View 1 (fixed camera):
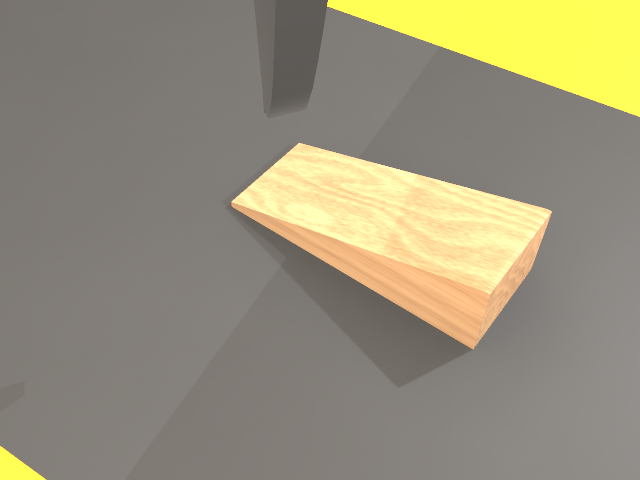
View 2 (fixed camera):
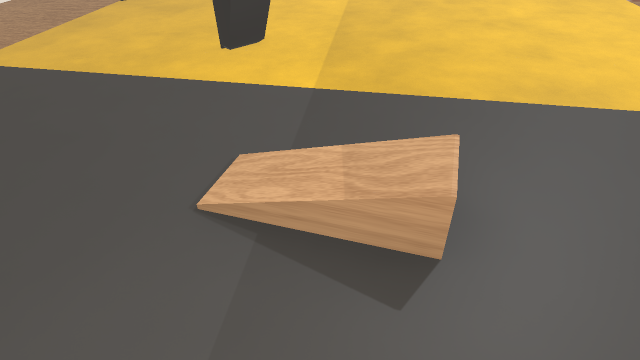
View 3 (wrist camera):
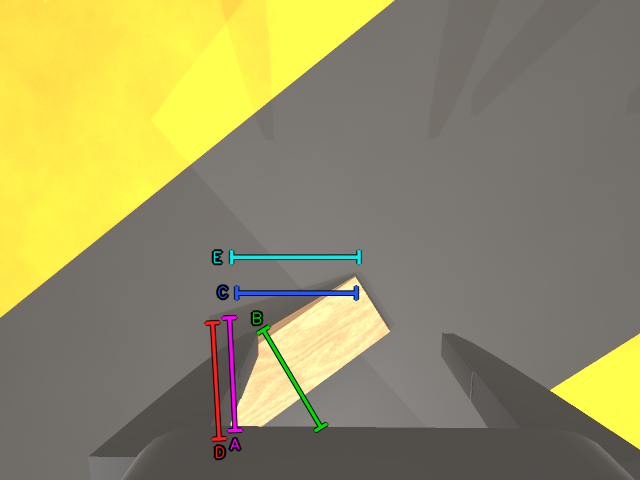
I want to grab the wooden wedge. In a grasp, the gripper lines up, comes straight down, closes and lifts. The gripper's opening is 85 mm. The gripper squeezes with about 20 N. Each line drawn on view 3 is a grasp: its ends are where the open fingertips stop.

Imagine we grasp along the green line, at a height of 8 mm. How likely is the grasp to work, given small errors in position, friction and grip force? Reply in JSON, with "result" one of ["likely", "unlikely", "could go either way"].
{"result": "likely"}
